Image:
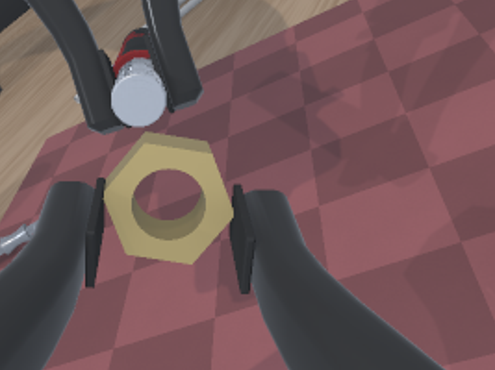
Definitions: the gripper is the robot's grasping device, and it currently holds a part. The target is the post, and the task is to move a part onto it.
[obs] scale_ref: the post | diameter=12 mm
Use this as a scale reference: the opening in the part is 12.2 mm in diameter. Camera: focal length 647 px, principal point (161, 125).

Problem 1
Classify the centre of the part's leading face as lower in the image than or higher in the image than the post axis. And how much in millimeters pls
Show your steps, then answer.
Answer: Leading end at (167, 187), post at (138, 100)
Gap along the axis ≈ 24.0 mm
Pushed straight on, it lands at (164, 154)
Its miss has a component of 53.5 px toward the bottom of the picture
Scale that way ≈ 4.57 px/mm
Offset = 53.5 / 4.57 = 11.7 mm
Answer: lower, 11.7 mm
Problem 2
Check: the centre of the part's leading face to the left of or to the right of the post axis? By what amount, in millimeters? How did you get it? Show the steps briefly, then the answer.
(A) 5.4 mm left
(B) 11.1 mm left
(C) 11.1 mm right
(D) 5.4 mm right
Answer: Leading end at (167, 187), post at (138, 100)
Gap along the axis ≈ 24.0 mm
Pushed straight on, it lands at (164, 154)
Its miss has a component of 25.5 px right
Scale that way ≈ 4.68 px/mm
Offset = 25.5 / 4.68 = 5.4 mm
Answer: D
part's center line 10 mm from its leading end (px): (168, 204)
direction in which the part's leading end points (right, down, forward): [-0.01, -0.18, 0.98]
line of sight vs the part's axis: 16°
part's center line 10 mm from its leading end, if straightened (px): (169, 206)
